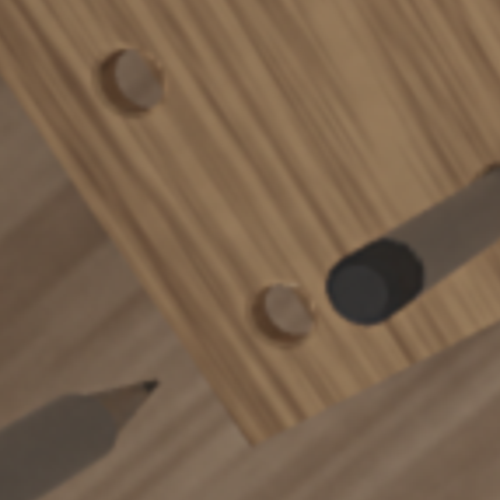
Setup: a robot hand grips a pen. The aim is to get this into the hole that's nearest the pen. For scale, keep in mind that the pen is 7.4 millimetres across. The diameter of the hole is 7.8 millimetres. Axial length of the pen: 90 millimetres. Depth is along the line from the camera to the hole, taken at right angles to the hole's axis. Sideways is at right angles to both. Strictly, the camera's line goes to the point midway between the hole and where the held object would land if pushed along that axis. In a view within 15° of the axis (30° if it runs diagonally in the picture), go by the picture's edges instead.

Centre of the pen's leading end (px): (155, 382)
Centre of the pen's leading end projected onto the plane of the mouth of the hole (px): (286, 304)
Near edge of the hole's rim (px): (306, 299)
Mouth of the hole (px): (281, 314)
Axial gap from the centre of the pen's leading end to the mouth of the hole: 37.7 mm

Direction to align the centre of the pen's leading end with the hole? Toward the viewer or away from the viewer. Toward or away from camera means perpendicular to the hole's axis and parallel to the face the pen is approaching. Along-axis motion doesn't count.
Away

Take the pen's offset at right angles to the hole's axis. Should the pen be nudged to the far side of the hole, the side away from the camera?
Yes
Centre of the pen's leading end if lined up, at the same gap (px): (149, 394)

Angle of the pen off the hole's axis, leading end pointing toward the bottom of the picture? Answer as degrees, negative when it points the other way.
0
